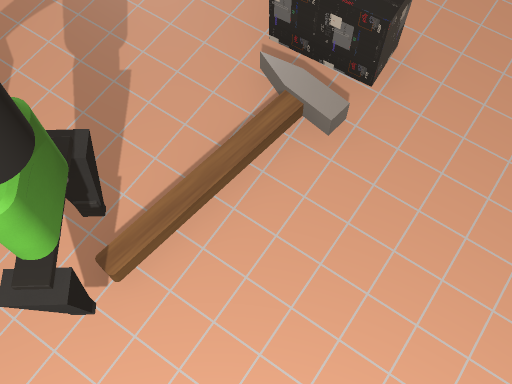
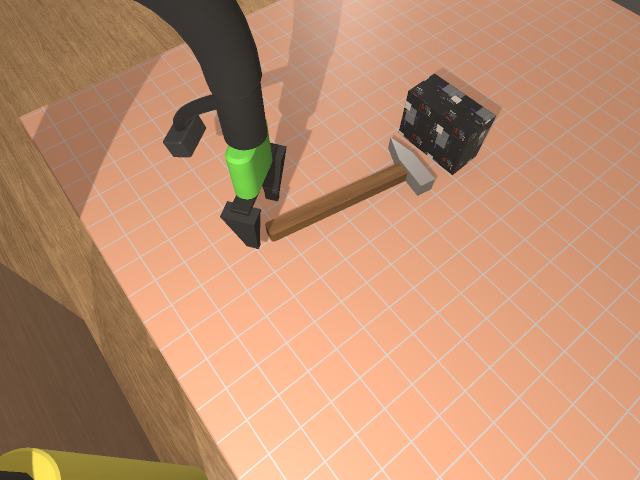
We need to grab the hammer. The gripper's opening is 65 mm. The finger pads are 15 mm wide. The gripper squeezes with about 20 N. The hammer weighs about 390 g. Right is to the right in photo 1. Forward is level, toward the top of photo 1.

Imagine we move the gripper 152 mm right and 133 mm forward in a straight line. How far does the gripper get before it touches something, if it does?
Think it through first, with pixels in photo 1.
Path of the gripper's tip: (89, 258) to (294, 103)
Height above the table: 36 mm to 36 mm
Nothing is in the way.
Answer: All the way
